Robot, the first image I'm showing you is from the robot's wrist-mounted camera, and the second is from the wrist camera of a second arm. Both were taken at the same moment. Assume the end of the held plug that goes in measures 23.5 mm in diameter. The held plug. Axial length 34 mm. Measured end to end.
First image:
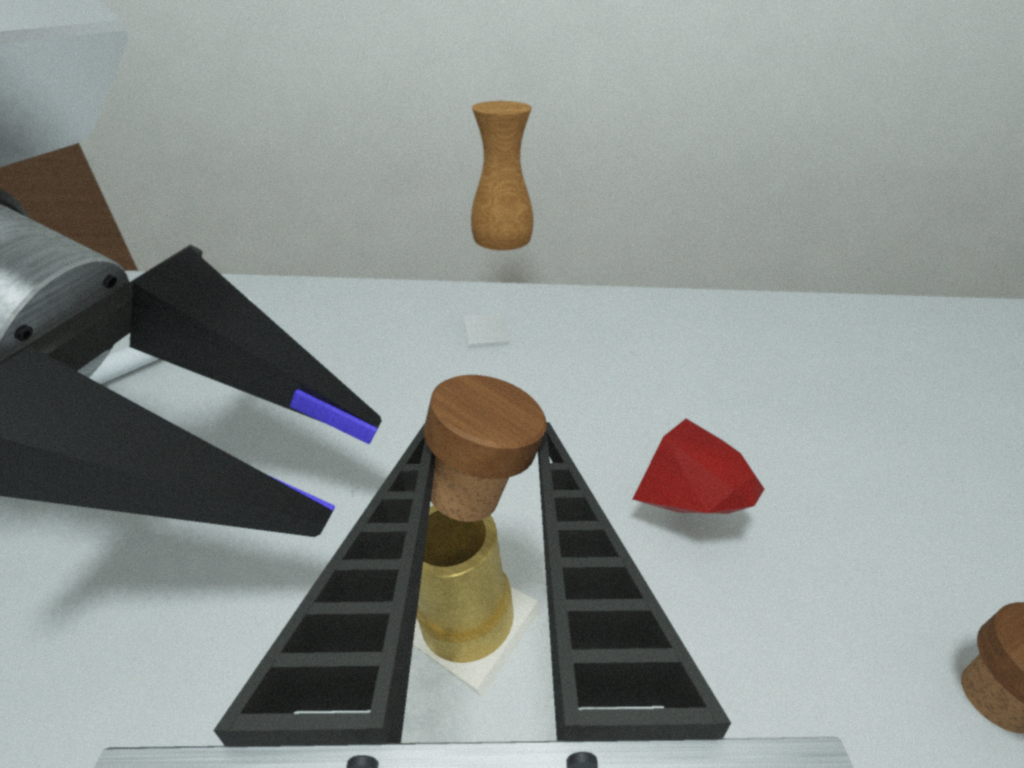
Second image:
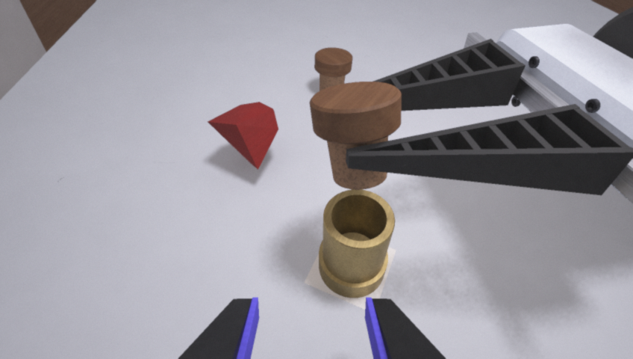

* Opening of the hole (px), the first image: (449, 535)
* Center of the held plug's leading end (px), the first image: (463, 494)
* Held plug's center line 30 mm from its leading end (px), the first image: (487, 417)
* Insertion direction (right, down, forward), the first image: [0.08, 0.81, 0.58]
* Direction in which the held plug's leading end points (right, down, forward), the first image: [-0.27, 0.82, 0.51]
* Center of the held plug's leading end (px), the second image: (359, 175)
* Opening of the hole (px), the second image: (358, 216)
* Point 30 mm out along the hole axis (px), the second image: (365, 171)
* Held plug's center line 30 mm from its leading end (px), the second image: (354, 104)
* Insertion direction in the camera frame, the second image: [0.02, 0.65, 0.76]
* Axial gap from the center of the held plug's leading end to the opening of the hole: 20 mm
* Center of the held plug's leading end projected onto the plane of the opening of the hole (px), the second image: (356, 203)
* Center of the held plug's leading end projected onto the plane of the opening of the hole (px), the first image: (471, 535)
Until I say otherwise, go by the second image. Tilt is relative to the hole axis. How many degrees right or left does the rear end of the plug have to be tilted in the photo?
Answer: 10° right.
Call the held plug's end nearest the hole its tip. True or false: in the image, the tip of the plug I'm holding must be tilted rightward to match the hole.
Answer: False
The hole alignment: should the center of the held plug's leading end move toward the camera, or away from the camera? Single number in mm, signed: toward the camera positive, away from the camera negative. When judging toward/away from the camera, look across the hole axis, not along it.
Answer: 7
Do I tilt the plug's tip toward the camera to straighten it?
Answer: No.
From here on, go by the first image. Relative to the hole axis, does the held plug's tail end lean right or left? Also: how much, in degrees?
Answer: Right, 20 deg
